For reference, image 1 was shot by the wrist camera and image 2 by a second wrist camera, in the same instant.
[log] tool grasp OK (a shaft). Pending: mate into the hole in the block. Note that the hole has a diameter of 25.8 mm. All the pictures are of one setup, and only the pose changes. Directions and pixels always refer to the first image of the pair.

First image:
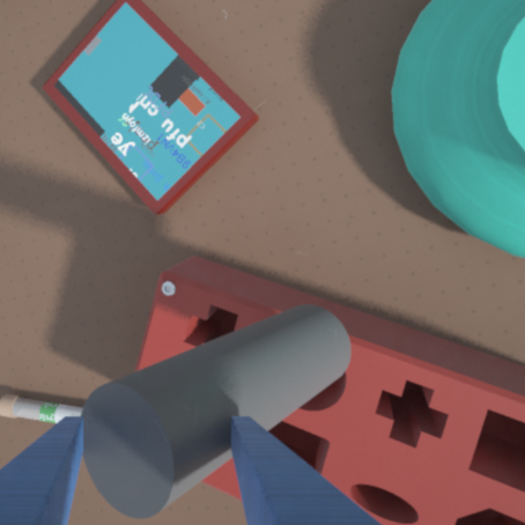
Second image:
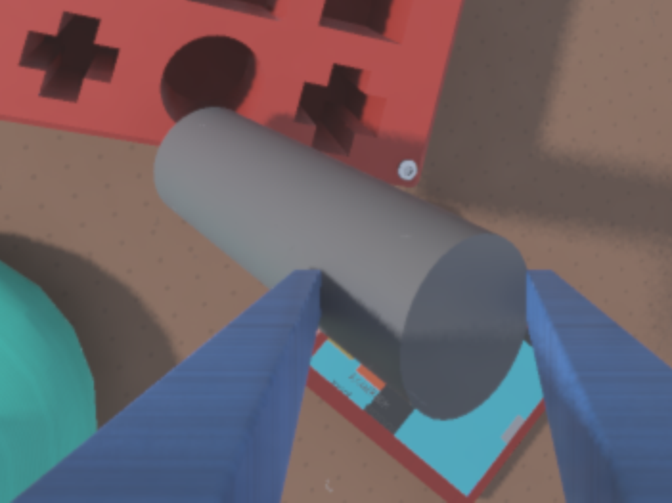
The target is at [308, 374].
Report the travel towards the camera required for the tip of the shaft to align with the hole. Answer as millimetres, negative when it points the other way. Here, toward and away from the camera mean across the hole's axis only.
-15.4
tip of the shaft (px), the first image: [312, 343]
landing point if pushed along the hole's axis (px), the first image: [314, 332]
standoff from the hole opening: 13.5 mm

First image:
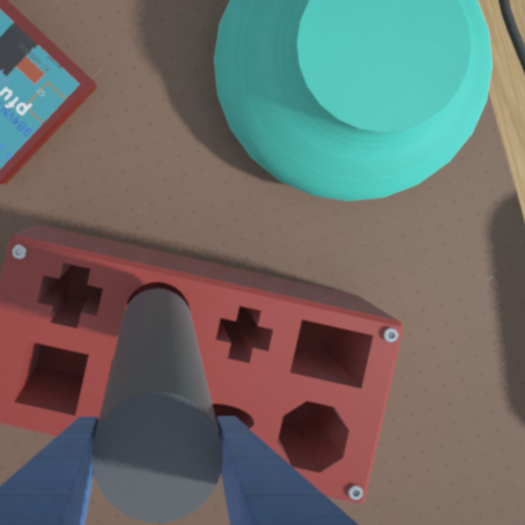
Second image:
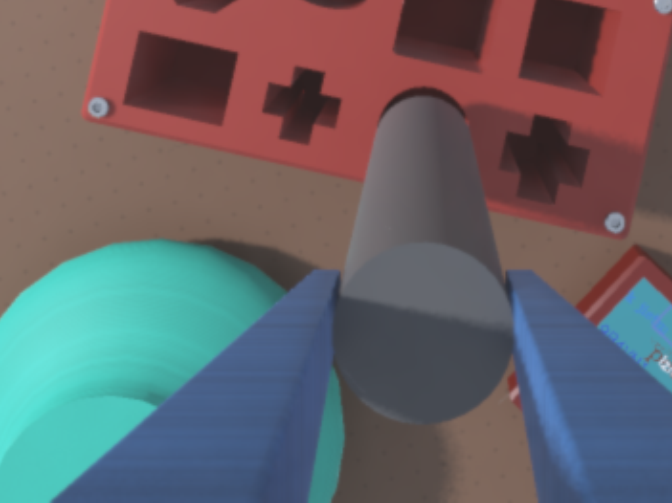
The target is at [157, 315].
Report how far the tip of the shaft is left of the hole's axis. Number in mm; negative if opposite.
0.0
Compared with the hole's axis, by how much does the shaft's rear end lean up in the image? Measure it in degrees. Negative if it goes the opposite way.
0
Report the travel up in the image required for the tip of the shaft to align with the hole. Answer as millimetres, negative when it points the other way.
0.0
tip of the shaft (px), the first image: [157, 323]
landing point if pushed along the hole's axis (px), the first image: [157, 315]
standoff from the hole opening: 11.8 mm

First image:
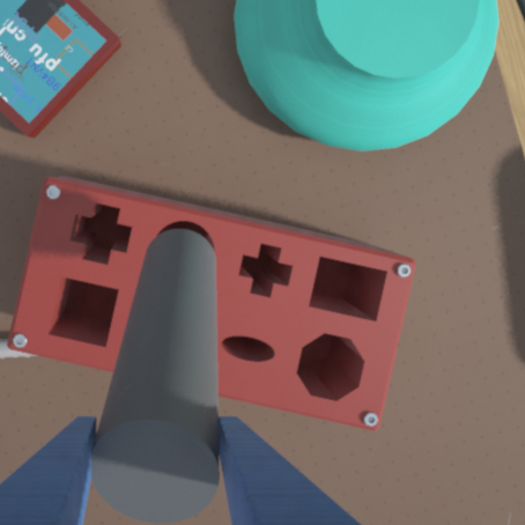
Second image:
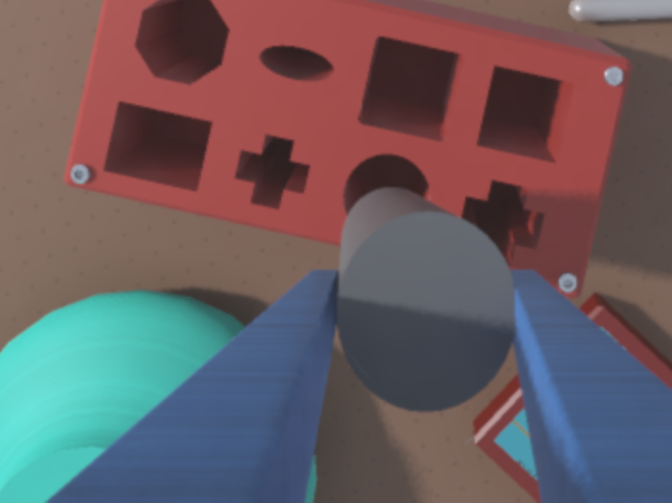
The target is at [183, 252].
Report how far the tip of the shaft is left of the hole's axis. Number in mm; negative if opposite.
2.5
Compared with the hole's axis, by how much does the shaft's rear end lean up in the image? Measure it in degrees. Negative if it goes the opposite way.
-17
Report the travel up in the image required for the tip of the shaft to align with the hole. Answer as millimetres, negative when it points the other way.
-0.7
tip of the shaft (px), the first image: [180, 261]
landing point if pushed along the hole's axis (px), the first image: [177, 250]
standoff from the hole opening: 28.1 mm

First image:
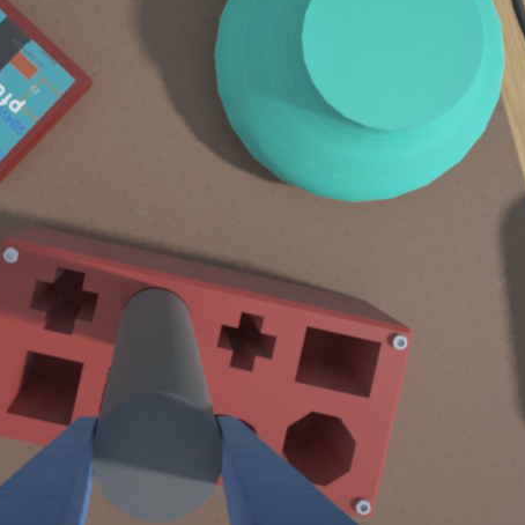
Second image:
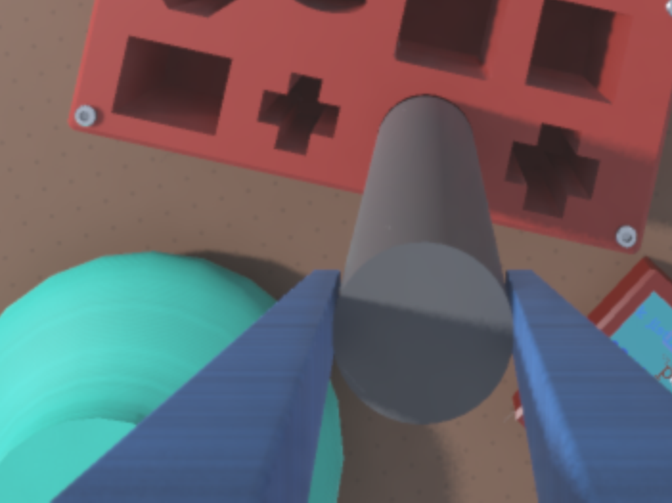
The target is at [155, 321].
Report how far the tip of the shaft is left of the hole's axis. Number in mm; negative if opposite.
0.0
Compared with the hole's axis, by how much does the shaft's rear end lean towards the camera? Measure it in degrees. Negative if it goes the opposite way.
0
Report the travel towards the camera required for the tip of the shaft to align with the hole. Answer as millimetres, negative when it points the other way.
0.0
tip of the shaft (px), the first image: [155, 323]
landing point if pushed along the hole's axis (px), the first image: [155, 321]
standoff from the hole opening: 2.6 mm

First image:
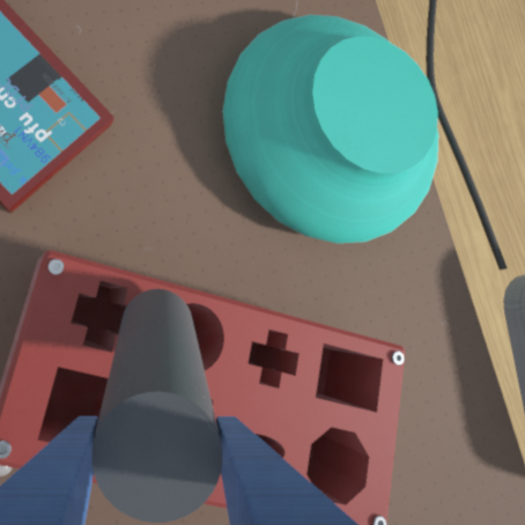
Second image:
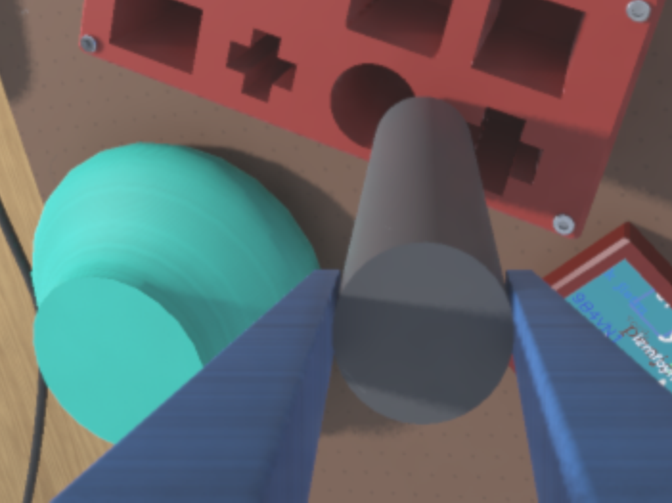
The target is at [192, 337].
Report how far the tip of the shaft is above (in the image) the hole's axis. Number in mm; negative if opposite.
2.1
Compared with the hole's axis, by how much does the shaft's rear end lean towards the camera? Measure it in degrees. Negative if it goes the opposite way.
12
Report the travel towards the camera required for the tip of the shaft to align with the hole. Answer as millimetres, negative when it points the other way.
-16.5
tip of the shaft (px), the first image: [157, 323]
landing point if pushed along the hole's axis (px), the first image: [153, 322]
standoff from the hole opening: 6.1 mm

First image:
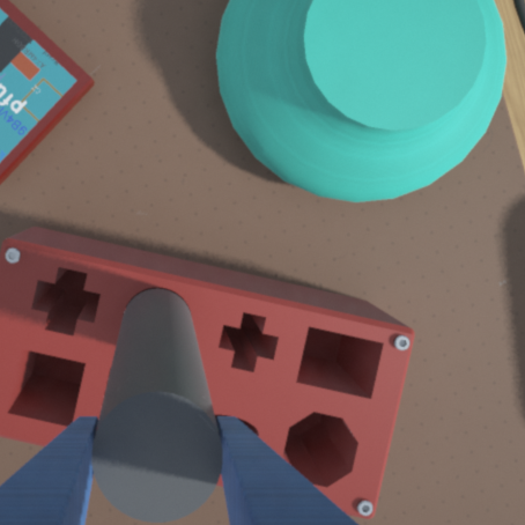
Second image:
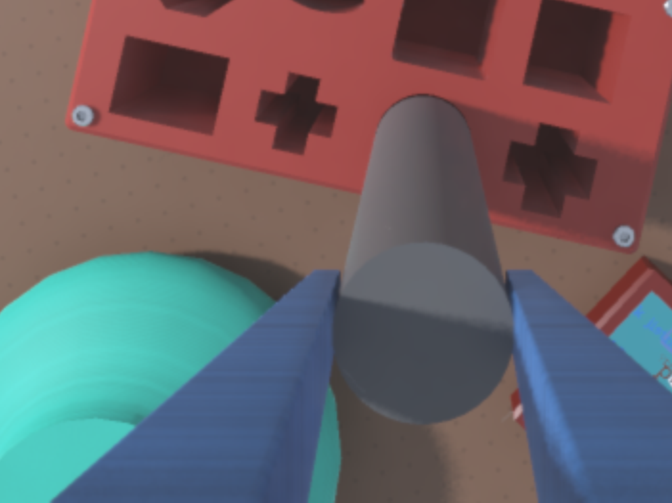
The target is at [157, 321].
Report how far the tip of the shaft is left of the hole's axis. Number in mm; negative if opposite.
0.0
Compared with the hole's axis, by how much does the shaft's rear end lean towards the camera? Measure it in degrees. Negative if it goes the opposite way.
0
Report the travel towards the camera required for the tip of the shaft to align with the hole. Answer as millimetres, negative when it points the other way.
0.0
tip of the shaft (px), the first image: [157, 323]
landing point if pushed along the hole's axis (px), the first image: [157, 321]
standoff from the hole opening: 2.4 mm
